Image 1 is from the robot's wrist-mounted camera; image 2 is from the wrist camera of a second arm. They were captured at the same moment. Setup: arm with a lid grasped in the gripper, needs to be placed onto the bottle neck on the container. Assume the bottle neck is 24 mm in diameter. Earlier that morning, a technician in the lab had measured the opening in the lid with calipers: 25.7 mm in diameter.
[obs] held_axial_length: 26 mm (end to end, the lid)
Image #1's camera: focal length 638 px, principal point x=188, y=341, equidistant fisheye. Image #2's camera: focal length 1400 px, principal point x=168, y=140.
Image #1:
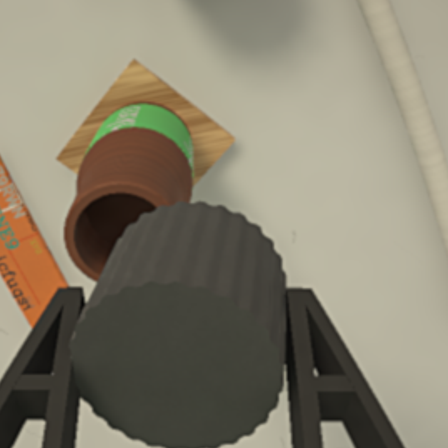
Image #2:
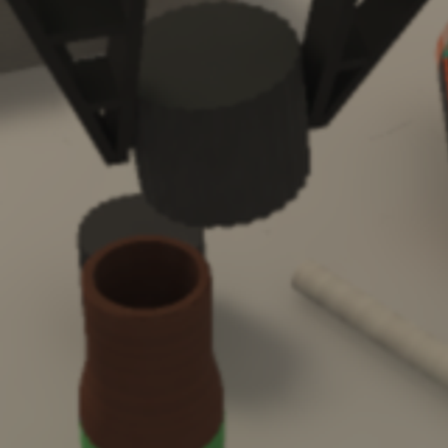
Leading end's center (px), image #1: x=197, y=282
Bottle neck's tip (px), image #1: x=121, y=238
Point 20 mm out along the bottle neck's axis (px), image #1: x=110, y=285
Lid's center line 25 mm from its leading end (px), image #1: x=174, y=373
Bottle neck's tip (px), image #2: x=146, y=274
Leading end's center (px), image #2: x=224, y=169
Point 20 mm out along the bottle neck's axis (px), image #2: x=143, y=185
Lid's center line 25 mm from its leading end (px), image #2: x=208, y=55
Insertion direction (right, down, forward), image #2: [0.02, 0.83, 0.56]
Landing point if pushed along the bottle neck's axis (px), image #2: x=224, y=257
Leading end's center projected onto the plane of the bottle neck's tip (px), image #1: x=196, y=235

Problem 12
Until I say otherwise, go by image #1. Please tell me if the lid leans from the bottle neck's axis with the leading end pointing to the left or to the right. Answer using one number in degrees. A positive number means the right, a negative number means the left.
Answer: 7.1

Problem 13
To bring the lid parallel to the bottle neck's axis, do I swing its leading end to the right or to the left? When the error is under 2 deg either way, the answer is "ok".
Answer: Left

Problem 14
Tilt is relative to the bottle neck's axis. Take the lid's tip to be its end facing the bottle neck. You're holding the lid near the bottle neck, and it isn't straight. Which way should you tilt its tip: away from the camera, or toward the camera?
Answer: away

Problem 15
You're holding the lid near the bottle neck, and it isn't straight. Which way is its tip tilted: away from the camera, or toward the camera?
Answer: toward

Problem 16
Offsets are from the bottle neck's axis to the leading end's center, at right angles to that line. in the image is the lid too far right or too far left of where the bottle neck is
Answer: too far right

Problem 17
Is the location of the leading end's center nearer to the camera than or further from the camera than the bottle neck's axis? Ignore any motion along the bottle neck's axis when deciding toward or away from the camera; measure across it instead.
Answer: Nearer

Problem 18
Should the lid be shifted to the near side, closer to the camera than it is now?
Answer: No
